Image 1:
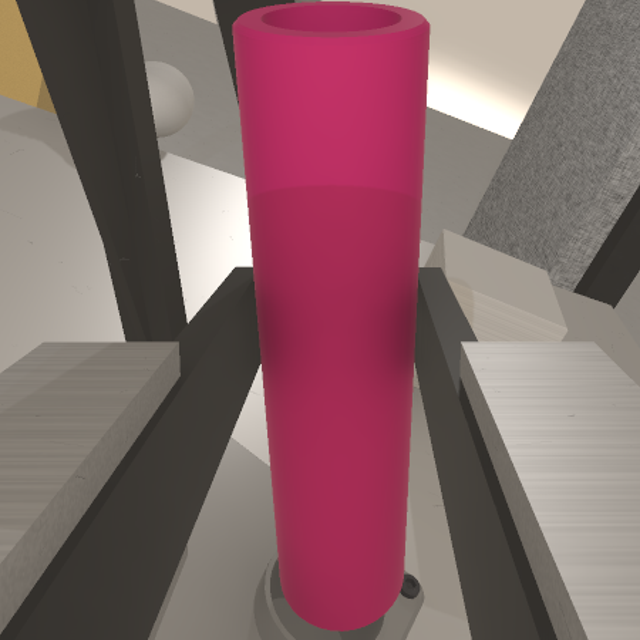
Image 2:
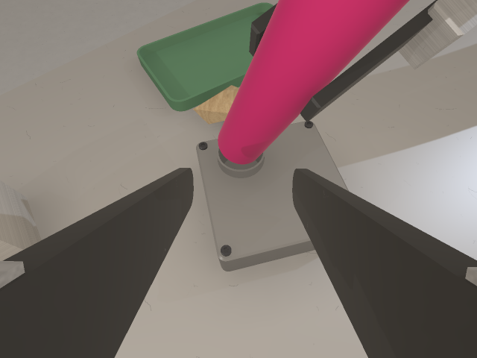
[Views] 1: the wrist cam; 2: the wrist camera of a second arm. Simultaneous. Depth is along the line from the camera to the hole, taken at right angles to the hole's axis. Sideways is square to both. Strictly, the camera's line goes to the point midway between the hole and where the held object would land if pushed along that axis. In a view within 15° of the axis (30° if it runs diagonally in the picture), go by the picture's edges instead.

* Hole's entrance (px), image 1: (328, 592)
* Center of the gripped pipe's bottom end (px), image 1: (342, 568)
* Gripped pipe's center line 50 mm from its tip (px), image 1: (339, 411)
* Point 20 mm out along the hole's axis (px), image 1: (358, 539)
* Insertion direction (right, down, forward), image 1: [-0.38, 0.84, 0.39]
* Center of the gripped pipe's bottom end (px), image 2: (240, 142)
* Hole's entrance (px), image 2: (240, 151)
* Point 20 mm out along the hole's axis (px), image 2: (240, 131)
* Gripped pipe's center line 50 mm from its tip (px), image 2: (268, 101)
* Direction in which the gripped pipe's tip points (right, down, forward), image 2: [-0.25, 0.26, 0.93]
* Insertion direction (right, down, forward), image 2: [0.02, 0.51, 0.86]
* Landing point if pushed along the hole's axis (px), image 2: (240, 151)
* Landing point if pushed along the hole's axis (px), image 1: (328, 592)
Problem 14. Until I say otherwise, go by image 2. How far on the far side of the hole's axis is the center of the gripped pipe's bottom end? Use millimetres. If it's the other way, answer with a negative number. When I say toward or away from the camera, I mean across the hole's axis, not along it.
-0.1
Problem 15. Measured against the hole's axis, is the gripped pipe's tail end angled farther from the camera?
No
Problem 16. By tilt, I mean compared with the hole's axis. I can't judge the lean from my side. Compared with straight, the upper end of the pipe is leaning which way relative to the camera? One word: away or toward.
toward
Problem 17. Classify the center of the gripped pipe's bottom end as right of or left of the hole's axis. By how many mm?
0.0 mm
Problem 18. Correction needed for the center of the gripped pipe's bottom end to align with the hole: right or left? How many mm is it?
0.0 mm
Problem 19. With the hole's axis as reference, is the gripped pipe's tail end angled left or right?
Right
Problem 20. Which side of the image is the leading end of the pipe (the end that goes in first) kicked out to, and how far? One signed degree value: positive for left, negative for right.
16°
